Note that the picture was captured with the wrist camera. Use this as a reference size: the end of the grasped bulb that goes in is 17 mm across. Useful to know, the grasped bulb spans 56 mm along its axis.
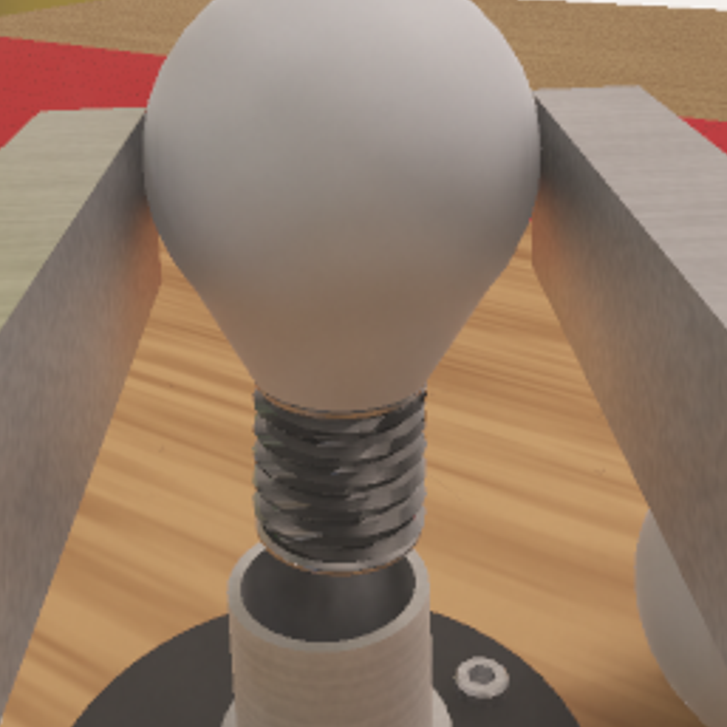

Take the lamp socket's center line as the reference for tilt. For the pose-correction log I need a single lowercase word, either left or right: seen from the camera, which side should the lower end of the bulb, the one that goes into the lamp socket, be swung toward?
right
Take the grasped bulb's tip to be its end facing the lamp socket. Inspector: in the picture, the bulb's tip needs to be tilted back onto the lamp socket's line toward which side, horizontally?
Right
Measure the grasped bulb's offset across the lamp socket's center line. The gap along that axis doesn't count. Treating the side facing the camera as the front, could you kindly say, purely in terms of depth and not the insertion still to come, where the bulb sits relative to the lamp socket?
In front of it
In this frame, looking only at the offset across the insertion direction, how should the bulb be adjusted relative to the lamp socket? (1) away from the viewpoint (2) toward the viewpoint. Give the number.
1
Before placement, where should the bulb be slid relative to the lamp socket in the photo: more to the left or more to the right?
It should be slid more to the left.
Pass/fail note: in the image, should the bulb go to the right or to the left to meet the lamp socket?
To the left
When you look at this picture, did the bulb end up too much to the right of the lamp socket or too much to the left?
right
